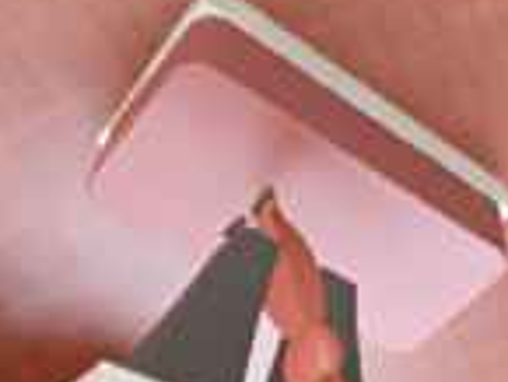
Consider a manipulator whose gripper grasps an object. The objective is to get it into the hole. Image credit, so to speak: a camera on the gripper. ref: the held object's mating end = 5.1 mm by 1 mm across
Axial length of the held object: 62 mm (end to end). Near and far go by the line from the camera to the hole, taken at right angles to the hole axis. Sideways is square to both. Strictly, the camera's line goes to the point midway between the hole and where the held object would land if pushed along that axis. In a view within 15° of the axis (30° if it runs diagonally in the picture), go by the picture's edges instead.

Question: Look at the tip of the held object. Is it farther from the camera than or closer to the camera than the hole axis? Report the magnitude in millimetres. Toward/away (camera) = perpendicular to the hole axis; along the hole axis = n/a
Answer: Closer, 10 mm

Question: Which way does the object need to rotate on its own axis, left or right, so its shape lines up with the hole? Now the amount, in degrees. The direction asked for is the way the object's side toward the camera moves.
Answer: Can't tell exactly from this view: probably between 23.0 degrees left and 14.0 degrees right. I'd look again from closer, or from another side.

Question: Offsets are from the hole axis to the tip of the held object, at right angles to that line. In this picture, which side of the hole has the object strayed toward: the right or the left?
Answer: It has strayed toward the right.

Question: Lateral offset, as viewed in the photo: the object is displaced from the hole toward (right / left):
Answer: Right

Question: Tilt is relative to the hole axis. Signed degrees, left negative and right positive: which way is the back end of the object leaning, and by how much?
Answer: +15.2°

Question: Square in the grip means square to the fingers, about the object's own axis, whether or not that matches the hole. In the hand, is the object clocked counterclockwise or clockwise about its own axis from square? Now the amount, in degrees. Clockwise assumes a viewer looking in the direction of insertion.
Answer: Unclear from this view: probably between 22.0 degrees clockwise and 15.0 degrees counterclockwise. I'd look again from closer, or from another side.

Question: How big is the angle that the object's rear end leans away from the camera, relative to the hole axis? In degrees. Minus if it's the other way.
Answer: -8.3
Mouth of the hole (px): x=234, y=227
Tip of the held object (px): x=260, y=197
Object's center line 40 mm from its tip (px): x=315, y=365
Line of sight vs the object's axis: 34.8 degrees
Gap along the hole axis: 2 mm
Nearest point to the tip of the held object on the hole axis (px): x=232, y=236
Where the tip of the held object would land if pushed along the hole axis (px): x=262, y=188
